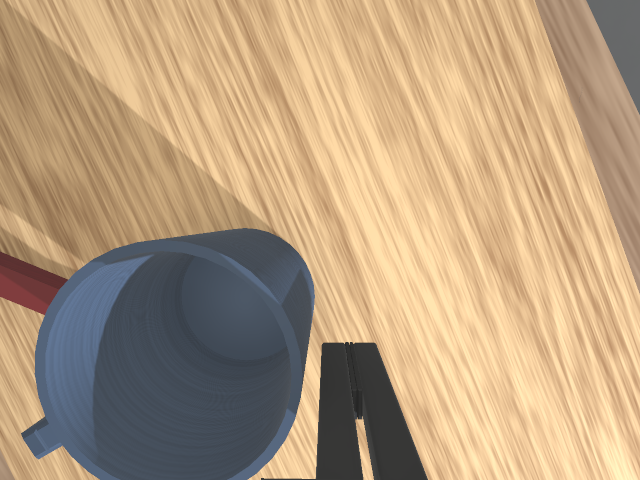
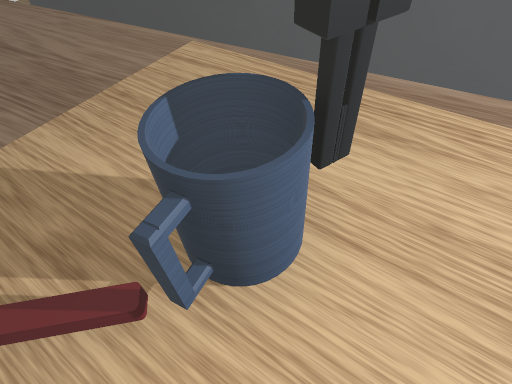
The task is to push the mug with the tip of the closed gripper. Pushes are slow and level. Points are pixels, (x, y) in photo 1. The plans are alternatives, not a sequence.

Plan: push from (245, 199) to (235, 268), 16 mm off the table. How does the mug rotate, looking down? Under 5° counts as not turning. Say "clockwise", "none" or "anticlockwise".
none

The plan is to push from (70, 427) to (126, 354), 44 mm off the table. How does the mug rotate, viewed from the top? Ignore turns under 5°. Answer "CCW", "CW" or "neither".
CW

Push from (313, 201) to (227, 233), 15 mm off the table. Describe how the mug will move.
It slides, and turns counterclockwise by about 30° (seen from above).

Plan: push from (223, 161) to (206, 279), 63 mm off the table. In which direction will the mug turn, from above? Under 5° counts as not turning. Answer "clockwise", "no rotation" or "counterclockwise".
no rotation

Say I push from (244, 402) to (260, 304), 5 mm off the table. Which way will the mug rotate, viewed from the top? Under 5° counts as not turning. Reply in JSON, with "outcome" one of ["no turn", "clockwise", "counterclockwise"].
{"outcome": "counterclockwise"}

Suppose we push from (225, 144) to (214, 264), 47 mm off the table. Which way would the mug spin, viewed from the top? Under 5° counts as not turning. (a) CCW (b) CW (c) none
c
